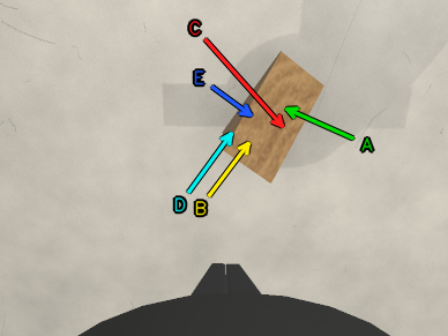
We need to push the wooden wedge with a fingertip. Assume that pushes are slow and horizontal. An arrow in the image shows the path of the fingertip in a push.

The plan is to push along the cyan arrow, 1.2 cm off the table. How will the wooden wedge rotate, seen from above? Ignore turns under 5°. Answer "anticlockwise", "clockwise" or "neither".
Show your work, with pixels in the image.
The push goes from [188, 191] to [231, 134].
In the image, it goes mostly up.
The center of mass is at [265, 125].
The push's line passes left of the center of mass.
Pushing up, left of the center of mass, turns it clockwise.
Answer: clockwise
